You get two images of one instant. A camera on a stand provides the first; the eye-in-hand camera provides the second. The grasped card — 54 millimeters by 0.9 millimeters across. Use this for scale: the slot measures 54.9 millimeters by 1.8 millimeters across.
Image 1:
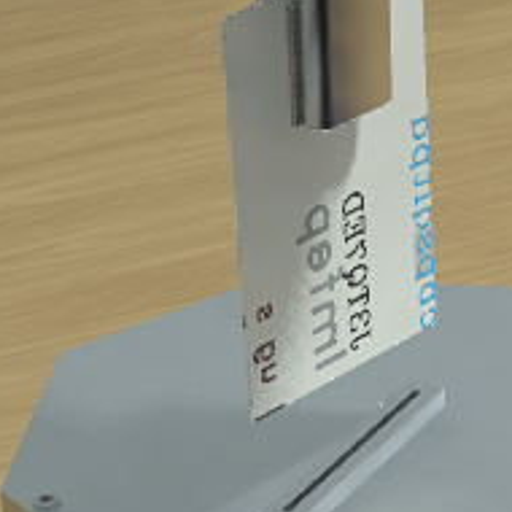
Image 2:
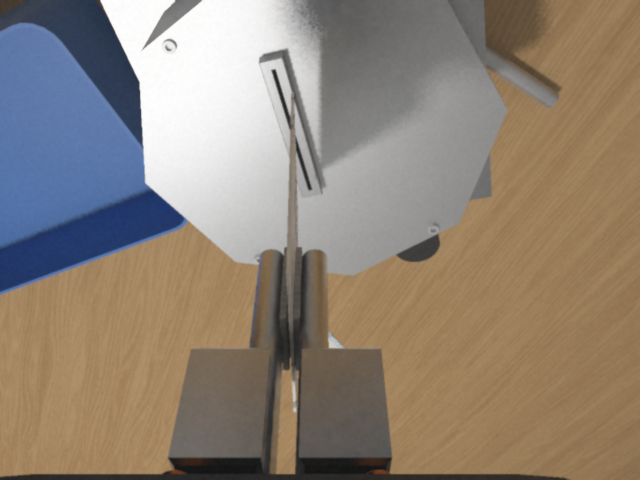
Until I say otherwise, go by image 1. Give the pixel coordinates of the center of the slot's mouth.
(353, 449)
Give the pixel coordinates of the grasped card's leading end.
(345, 371)
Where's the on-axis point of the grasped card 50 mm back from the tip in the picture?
(332, 148)
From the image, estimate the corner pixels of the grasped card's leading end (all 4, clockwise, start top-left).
(255, 419), (428, 324), (431, 325), (259, 421)
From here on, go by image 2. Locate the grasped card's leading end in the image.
(295, 160)
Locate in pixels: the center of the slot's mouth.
(293, 134)
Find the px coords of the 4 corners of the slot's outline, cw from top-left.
(271, 71), (276, 70), (312, 188), (308, 189)
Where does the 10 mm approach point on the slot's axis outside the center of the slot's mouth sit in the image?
(292, 148)
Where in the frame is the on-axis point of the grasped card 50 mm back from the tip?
(293, 253)
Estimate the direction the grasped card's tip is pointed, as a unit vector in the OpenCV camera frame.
[-0.03, -0.66, 0.75]
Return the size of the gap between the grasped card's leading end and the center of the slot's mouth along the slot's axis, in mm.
18.2 mm
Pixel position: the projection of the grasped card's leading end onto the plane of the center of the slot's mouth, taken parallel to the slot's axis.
(296, 134)
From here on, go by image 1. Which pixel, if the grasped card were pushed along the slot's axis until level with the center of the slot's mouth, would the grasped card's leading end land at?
(348, 447)
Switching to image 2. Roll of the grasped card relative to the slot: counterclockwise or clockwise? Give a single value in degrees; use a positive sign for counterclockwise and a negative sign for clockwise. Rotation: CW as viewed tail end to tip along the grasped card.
-13.3
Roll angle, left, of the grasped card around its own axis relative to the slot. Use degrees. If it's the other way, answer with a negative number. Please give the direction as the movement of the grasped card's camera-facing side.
-13.3
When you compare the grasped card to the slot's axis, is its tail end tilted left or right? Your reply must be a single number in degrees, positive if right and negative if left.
1.4
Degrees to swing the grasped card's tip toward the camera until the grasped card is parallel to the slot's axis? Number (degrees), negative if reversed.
0.7
